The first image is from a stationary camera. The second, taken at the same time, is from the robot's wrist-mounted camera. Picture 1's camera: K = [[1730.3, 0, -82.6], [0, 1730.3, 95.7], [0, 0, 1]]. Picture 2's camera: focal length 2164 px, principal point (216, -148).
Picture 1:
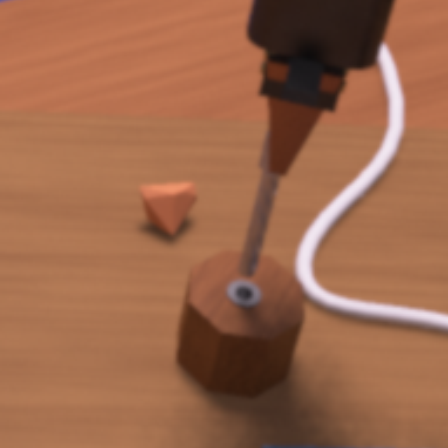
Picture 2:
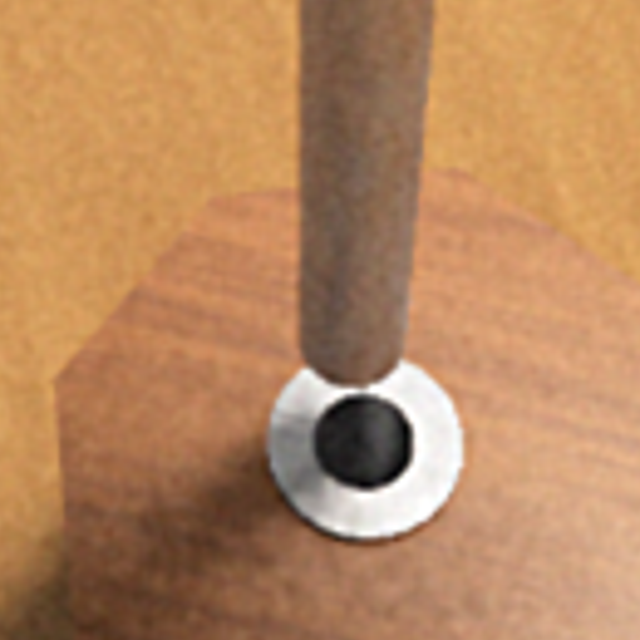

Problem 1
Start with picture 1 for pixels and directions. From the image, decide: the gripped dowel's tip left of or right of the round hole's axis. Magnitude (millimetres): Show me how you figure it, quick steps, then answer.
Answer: Tip at (246, 271), round hole at (244, 292)
Gap along the axis ≈ 13.2 mm
Pushed straight in, it lands at (240, 294)
Its miss has a component of 2.9 px left
Scale that way ≈ 2.65 px/mm
Offset = 2.9 / 2.65 = 1.1 mm
So: 1.1 mm left

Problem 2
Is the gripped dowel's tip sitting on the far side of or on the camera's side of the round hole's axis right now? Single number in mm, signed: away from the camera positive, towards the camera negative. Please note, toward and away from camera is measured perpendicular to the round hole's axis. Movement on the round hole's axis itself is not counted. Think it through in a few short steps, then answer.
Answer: Picture 1: tip at (246, 271), round hole at (244, 292)
Picture 2: tip at (352, 338), round hole at (364, 441)
Let g be the gap along the axis, d the offset away from picture 1's camera, and s the offset to the right in picture 1
s ≈ -1.1 mm
In picture 1 it looks 8.3 mm out along the axis: 0.7 g + 0.72 d = 8.3
In picture 2 it looks -1.5 mm across the axis (right is positive): 0.99 d + 0.11 s = -1.5
Solving: g = 13.3 mm, d = -1.4 mm
So: -1.4

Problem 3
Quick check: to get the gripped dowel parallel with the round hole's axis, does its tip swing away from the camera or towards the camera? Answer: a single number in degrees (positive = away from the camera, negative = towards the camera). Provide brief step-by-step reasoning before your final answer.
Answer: If it were straight, the gripped dowel would be seen about 45° from end-on
It's seen about 44° from end-on
Its rear end leans 45 - 44 = 1° towards the camera, so its tip points away from the camera
So: -1
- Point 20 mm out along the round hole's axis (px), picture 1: (253, 257)
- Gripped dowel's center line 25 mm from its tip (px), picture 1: (258, 225)
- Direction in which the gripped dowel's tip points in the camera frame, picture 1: [-0.04, 0.74, 0.67]
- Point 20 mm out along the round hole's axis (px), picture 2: (379, 306)
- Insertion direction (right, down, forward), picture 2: [0.01, 0.62, 0.79]
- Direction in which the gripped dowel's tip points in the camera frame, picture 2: [0.03, 0.62, 0.79]
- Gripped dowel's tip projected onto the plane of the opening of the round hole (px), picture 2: (344, 425)

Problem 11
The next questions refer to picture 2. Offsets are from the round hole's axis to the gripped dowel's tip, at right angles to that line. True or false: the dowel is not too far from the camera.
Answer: False

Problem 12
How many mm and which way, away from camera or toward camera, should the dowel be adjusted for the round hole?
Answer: 1.0 mm toward the camera.
